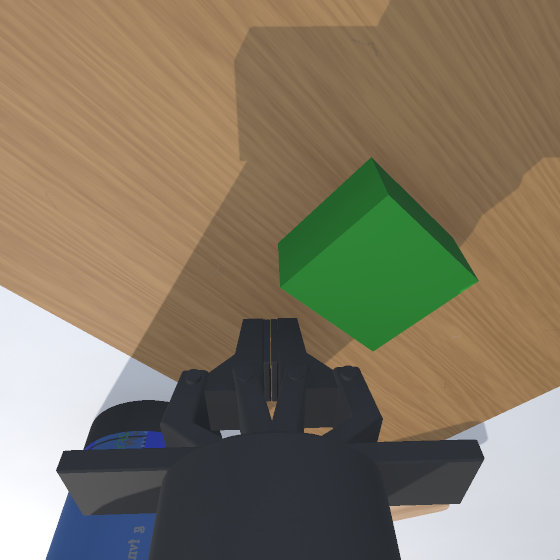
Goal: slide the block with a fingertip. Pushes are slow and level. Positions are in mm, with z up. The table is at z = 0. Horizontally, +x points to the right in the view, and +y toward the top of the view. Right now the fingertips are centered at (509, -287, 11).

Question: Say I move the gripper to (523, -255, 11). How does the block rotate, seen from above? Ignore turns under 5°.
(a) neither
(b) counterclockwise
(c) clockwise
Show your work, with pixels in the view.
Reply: The push goes from (270, 338) to (315, 264).
In the view, it goes mostly up.
The center of mass is at (372, 260).
The push's line passes left of the center of mass.
Pushing up, left of the center of mass, turns it clockwise.
Answer: c

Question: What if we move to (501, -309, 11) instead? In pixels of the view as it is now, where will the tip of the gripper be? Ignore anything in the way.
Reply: (251, 379)

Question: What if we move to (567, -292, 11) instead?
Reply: (430, 343)
